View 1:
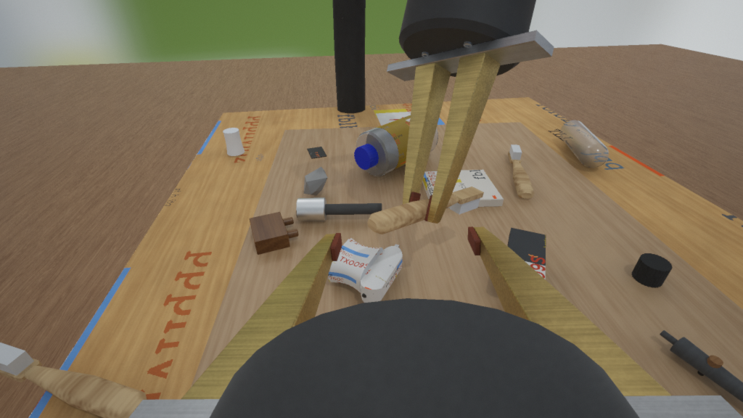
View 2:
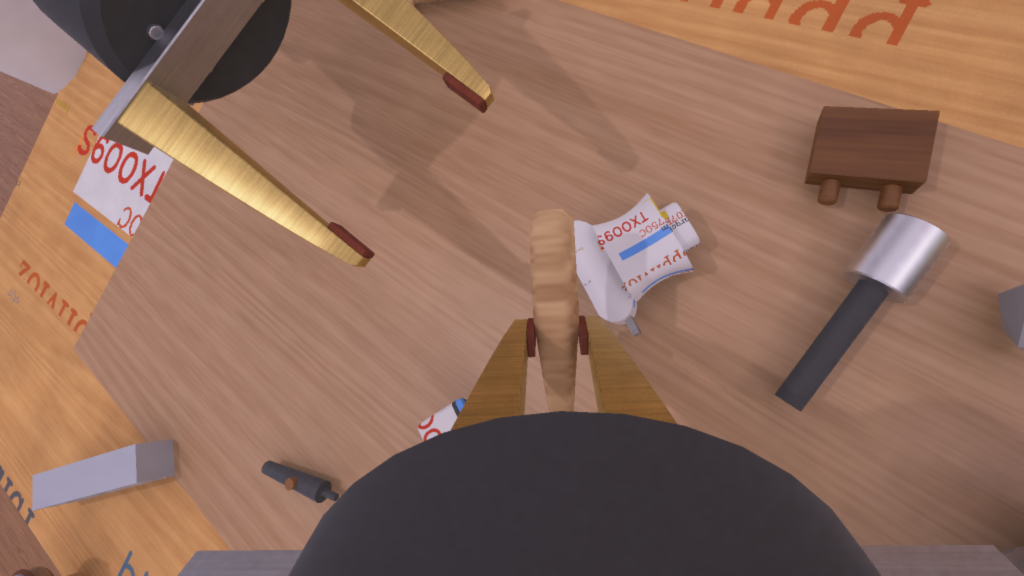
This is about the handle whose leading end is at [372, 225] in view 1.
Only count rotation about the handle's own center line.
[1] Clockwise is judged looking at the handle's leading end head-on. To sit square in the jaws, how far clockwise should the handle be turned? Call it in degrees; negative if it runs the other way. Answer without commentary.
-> -17

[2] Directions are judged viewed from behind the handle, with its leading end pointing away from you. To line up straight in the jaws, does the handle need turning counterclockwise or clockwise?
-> clockwise

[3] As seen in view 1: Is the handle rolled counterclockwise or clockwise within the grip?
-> clockwise

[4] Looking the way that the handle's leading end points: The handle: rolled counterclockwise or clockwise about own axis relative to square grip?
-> counterclockwise
